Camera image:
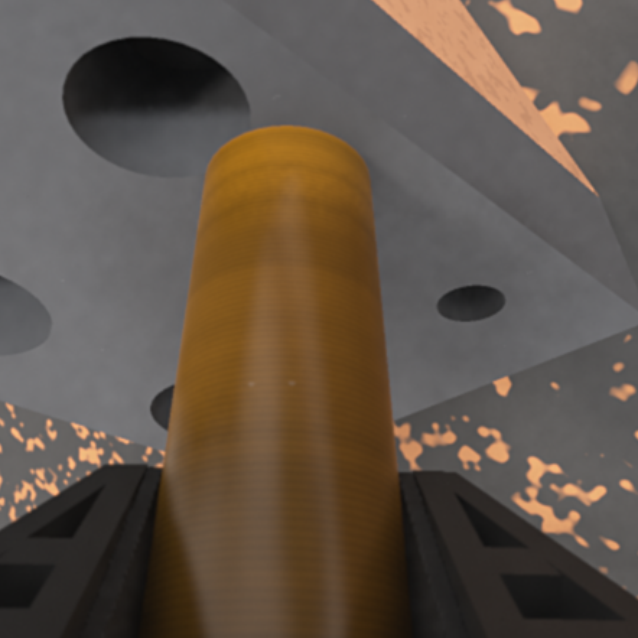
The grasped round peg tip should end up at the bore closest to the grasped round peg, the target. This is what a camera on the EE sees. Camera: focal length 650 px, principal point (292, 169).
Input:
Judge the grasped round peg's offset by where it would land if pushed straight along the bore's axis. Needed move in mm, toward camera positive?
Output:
9.9 mm
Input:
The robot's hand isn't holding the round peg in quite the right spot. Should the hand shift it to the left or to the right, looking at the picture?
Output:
It should shift it to the left.
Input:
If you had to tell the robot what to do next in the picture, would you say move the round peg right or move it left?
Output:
I'd say move it left.
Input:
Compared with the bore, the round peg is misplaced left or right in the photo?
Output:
Right
